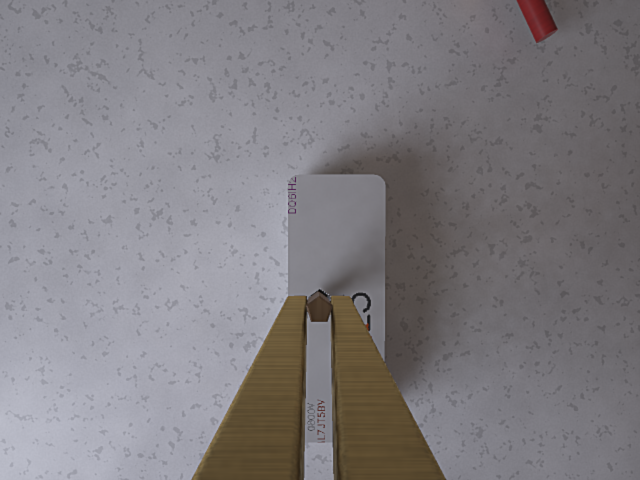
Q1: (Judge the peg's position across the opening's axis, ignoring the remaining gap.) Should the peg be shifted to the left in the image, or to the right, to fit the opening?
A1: It should be shifted to the right.

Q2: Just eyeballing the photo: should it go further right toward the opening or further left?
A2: It should go further right.

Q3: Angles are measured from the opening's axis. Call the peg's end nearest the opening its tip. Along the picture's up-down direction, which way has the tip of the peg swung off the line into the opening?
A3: Downward
